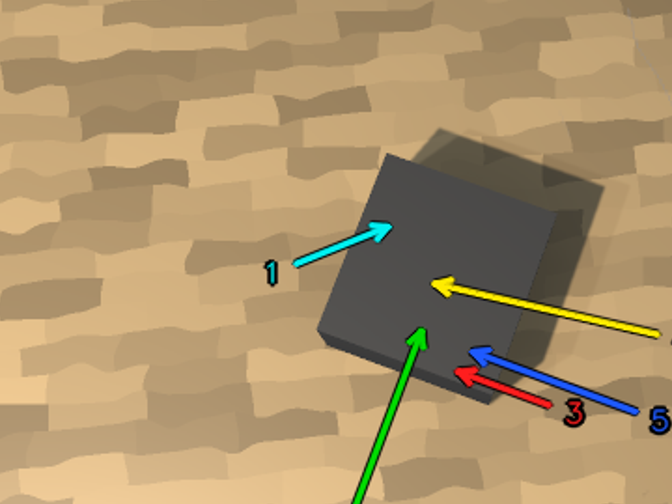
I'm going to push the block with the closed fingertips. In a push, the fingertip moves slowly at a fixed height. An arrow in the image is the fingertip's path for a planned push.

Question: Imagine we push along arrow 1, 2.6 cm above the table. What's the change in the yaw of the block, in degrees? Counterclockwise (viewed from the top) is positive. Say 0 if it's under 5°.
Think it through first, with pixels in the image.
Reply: The push goes from (296, 263) to (388, 226).
In the image, it goes mostly right.
The center of mass is at (438, 281). Projected to the push's height, it's at (438, 275).
The push's line passes above the center of mass.
Pushing right, above the center of mass, turns it clockwise.
Answer: -19
